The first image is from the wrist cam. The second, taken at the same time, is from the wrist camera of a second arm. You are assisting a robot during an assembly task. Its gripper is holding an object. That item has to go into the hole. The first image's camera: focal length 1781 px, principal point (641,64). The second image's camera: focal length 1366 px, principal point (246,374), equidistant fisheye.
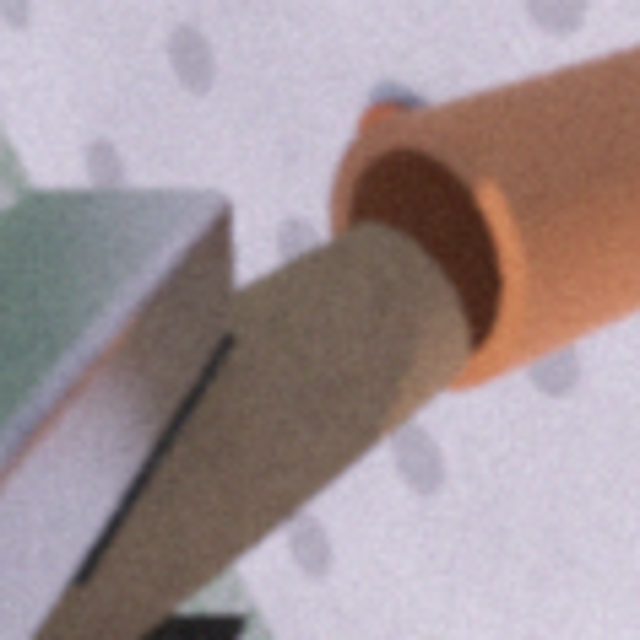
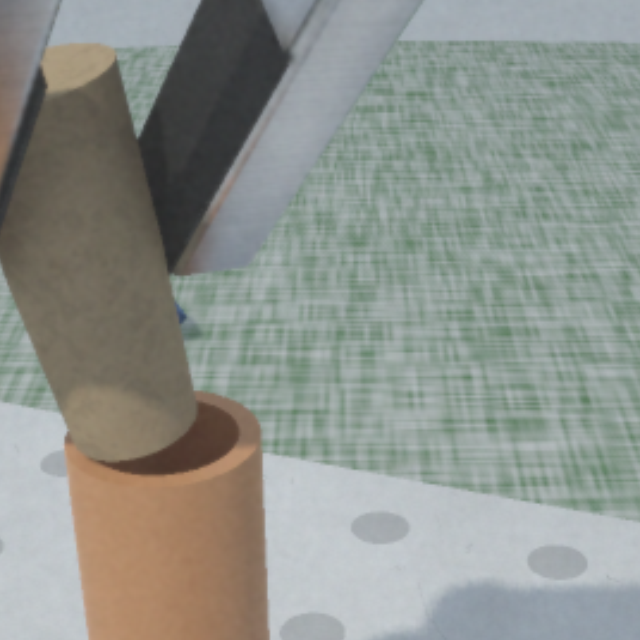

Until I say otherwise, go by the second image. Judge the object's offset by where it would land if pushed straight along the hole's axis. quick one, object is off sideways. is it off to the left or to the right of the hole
to the left
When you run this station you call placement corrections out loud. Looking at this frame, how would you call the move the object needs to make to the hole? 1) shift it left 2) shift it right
2
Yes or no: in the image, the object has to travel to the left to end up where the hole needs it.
No
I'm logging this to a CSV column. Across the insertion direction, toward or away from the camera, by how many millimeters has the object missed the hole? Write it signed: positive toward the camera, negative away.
1
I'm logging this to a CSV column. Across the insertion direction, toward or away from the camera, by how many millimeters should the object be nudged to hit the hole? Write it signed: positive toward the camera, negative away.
-1
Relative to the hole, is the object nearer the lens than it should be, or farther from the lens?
Nearer
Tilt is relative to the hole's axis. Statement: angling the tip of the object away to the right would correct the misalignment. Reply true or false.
false
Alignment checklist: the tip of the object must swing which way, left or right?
left
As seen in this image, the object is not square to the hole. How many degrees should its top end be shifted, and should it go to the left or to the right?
11 degrees, to the right
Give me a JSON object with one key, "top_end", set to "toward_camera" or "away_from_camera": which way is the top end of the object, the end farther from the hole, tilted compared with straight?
{"top_end": "toward_camera"}
